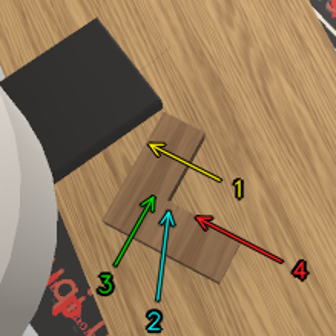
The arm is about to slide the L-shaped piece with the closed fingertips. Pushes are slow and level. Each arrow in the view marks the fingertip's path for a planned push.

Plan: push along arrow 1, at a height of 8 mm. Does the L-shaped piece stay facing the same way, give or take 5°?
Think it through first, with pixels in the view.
The push goes from [220, 180] to [150, 144].
In the view, it goes mostly left.
The center of mass is at [170, 203].
The push's line passes above the center of mass.
Pushing left, above the center of mass, turns it counterclockwise.
Answer: No
